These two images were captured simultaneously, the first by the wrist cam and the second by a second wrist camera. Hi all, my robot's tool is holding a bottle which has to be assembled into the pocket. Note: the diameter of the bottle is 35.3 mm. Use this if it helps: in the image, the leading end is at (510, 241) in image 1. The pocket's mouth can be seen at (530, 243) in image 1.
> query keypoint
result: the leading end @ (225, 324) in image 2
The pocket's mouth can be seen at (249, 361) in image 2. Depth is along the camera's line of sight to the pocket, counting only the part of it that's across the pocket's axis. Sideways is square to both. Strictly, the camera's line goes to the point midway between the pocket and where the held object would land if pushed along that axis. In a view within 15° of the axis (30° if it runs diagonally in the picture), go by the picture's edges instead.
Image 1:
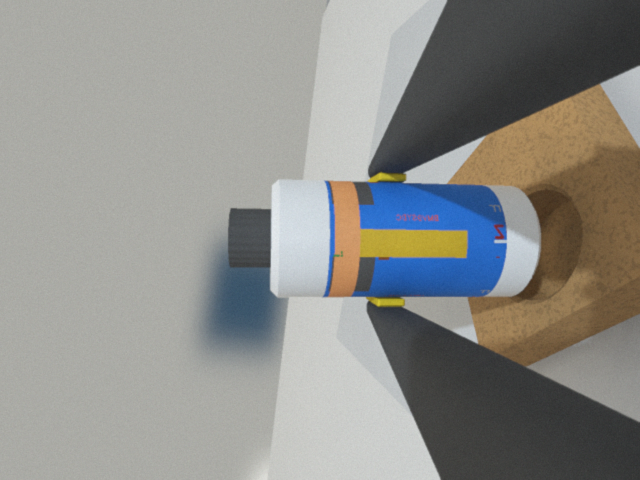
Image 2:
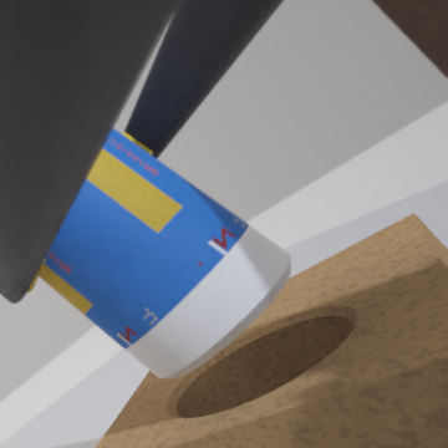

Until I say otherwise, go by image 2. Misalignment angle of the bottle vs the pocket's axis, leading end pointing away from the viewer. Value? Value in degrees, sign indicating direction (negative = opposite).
-2
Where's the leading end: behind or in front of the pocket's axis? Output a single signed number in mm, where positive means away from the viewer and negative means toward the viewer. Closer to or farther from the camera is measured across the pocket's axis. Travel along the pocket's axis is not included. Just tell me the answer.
-2.7
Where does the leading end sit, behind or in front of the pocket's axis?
In front
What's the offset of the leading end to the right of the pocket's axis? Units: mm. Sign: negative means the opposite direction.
1.0
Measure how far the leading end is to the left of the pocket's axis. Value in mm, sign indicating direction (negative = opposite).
-1.0
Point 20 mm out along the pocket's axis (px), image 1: (479, 233)
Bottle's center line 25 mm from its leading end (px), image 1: (436, 240)
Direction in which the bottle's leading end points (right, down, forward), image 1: [0.99, 0.01, 0.12]
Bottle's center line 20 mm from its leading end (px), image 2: (149, 265)
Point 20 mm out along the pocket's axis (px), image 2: (190, 289)
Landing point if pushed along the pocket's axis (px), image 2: (257, 362)
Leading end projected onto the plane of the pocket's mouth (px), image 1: (536, 246)
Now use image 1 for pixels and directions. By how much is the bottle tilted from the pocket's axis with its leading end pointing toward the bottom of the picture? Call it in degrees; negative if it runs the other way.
-10
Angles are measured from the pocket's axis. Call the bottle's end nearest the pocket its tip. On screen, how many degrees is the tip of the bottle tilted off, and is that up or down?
10°, up
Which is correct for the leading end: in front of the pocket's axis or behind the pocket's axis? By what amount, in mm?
2.8 mm in front
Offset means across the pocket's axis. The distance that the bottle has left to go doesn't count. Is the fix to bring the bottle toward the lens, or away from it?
Away from the lens, 2.8 mm.
